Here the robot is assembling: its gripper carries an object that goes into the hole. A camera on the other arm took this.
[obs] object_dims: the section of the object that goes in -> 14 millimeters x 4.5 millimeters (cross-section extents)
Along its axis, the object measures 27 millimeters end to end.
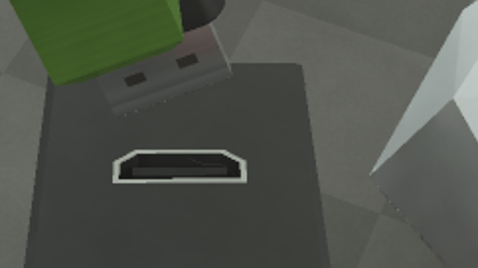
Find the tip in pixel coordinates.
(173, 87)
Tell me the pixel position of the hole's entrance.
(179, 166)
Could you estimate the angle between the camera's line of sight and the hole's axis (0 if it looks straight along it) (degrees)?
51°
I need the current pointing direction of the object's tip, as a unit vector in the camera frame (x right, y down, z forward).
[0.35, 0.79, 0.51]
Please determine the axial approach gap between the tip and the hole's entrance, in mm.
12 mm
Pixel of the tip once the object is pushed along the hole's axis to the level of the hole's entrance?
(173, 166)
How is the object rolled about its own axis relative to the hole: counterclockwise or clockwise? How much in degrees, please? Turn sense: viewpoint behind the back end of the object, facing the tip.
Counterclockwise, 4°
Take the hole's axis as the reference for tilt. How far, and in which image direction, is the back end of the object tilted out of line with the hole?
21° to the left
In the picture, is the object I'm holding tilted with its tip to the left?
No
